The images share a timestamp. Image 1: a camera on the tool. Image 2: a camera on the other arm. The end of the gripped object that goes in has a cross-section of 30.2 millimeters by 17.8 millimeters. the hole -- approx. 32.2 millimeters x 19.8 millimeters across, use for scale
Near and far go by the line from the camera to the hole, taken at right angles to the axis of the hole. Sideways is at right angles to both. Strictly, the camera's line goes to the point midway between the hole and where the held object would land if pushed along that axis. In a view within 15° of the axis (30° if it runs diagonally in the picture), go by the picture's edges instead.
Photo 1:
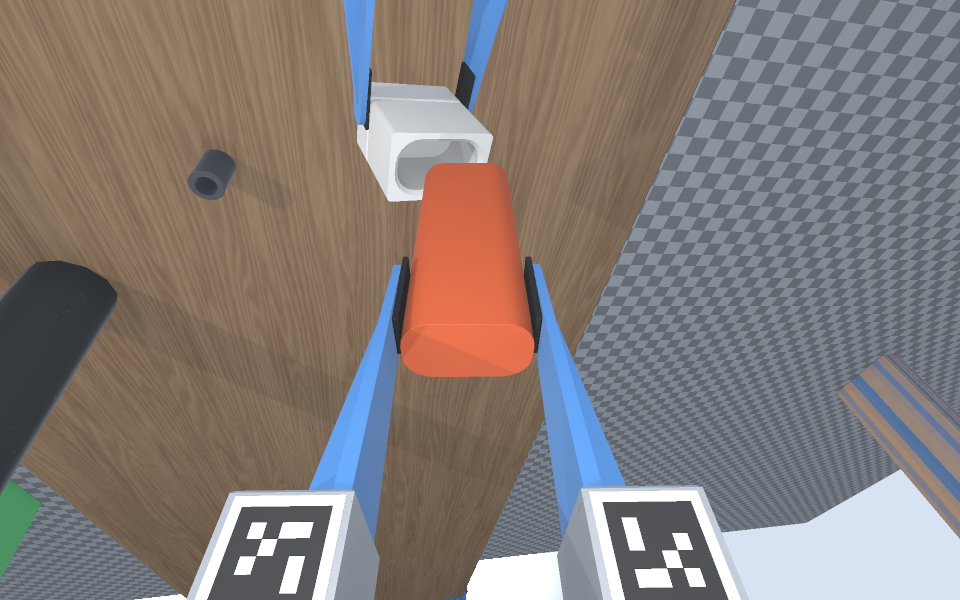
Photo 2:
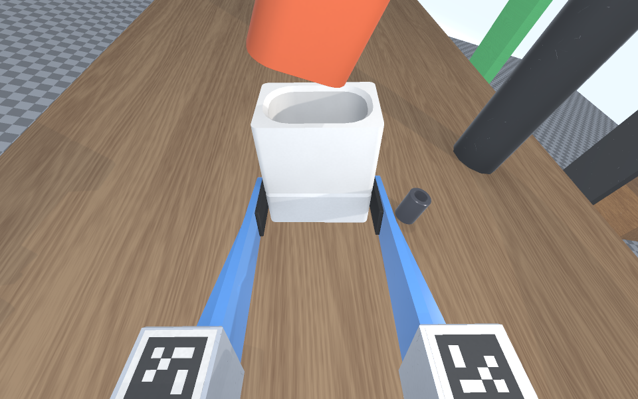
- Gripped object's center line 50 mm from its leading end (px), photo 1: (467, 270)
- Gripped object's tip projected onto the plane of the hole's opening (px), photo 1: (452, 168)
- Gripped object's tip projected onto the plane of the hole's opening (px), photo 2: (301, 102)
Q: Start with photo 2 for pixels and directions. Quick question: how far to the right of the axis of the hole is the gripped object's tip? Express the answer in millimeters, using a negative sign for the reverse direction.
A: -5
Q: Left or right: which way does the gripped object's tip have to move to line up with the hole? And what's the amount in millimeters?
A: Right, 5 mm
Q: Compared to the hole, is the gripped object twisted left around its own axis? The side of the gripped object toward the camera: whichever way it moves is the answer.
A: No
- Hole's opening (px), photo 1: (440, 168)
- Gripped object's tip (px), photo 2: (298, 61)
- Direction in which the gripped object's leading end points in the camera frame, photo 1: [-0.02, -0.66, 0.75]
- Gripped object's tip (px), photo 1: (466, 186)
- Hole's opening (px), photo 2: (317, 102)
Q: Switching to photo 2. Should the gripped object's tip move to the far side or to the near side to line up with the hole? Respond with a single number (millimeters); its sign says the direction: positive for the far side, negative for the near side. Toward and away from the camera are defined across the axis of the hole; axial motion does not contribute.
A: 0
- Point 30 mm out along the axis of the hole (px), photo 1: (472, 212)
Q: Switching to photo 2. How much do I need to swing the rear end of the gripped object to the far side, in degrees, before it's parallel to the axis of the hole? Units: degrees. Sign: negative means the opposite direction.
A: 3
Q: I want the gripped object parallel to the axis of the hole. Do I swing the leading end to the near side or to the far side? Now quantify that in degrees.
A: Near side, 3 degrees
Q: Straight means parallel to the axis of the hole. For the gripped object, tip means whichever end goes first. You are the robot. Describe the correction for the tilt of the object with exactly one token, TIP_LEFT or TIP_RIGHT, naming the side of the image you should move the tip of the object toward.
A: TIP_RIGHT
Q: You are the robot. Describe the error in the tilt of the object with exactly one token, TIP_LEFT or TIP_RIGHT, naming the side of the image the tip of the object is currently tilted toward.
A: TIP_LEFT
